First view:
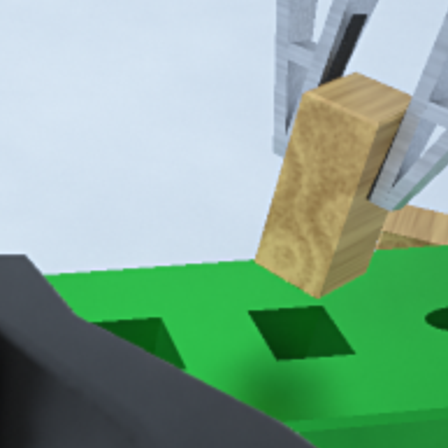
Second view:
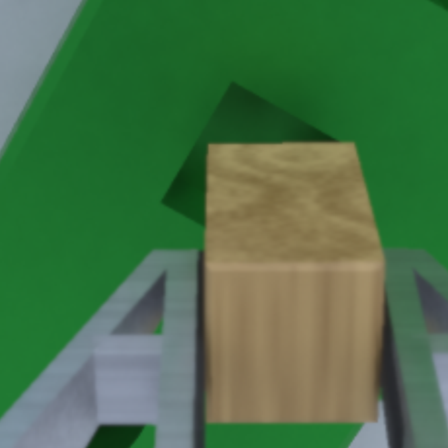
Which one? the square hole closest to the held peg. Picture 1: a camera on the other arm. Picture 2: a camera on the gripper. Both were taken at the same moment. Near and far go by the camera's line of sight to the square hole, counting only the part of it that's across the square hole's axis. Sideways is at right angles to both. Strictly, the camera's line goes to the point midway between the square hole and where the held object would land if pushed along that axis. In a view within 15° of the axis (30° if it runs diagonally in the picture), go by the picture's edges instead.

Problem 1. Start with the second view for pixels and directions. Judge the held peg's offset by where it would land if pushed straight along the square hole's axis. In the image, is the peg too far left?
No
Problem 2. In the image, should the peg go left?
Yes
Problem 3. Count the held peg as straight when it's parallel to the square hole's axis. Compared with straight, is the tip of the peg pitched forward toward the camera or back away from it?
The tip is pitched forward toward the camera.
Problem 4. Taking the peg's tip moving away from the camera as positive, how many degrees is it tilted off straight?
-2°
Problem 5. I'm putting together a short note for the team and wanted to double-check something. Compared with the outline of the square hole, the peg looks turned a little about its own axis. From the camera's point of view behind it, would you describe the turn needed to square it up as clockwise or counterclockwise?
Clockwise
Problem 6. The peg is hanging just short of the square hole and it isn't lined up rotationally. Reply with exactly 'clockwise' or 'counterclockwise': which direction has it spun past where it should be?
counterclockwise
